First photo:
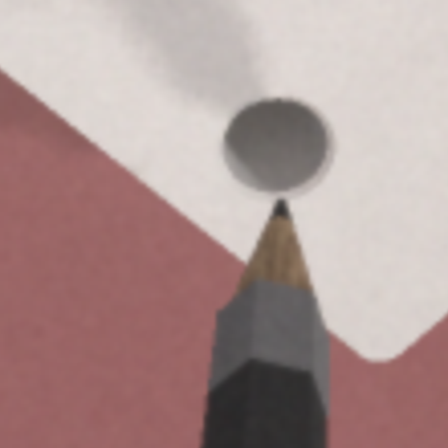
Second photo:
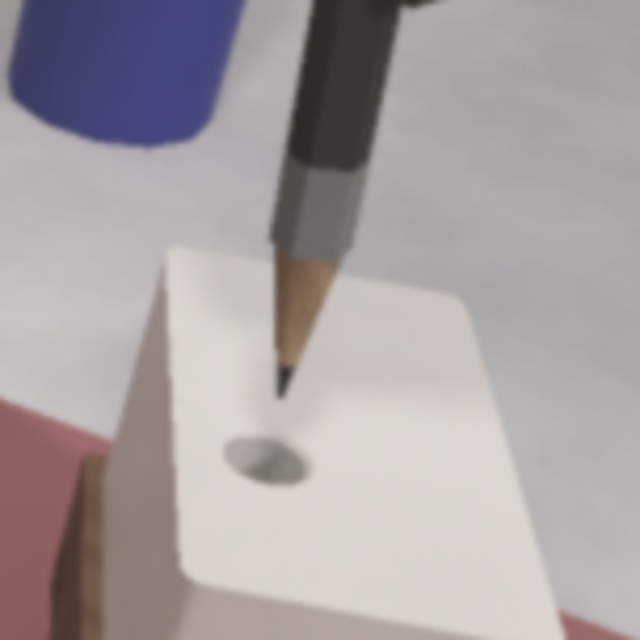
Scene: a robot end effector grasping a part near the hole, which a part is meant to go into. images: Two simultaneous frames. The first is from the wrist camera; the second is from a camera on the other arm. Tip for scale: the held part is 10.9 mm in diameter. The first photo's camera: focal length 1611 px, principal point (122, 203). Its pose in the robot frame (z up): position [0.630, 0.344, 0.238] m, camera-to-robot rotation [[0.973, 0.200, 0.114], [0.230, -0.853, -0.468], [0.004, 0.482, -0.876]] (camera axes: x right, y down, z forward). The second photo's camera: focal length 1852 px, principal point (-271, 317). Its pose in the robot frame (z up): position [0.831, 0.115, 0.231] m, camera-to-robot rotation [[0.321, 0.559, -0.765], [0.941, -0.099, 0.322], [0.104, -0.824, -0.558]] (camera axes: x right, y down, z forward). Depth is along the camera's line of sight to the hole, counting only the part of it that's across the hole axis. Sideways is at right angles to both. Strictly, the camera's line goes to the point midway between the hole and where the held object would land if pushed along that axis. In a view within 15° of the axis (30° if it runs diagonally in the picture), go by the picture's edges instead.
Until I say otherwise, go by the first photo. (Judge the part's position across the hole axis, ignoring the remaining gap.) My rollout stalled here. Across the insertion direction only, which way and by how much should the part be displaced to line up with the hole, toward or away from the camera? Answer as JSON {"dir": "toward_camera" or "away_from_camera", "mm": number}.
{"dir": "toward_camera", "mm": 0.9}

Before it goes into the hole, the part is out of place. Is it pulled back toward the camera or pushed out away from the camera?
Pushed out

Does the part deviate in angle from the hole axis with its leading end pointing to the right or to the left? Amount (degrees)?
7.0° right

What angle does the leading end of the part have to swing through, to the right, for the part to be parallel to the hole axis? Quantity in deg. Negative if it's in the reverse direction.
-7.0
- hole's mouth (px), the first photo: (275, 149)
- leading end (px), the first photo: (281, 202)
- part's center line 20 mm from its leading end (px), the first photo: (274, 305)
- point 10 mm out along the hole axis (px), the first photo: (283, 192)
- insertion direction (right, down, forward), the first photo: [0.00, -0.48, 0.88]
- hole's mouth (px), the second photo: (265, 456)
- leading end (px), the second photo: (279, 397)
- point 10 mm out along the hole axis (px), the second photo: (284, 399)
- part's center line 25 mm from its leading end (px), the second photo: (311, 234)
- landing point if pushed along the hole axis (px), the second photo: (259, 457)
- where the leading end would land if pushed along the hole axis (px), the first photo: (272, 157)

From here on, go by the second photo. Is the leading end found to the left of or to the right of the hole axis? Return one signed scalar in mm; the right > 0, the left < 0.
-0.7

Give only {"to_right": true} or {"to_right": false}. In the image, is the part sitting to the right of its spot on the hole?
{"to_right": false}

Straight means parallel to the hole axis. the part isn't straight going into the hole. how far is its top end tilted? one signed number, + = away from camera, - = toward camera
+3.1°

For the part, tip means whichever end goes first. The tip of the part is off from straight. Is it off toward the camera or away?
toward
